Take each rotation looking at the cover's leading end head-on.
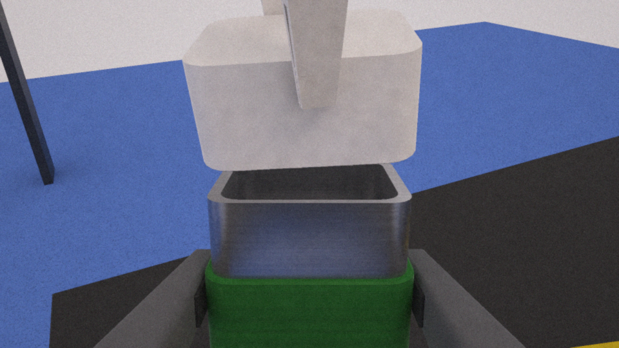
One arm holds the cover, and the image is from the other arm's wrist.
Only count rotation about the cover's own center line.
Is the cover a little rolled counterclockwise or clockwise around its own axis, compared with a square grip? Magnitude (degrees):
12 degrees counterclockwise
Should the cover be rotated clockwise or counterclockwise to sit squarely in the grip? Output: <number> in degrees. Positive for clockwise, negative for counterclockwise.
12
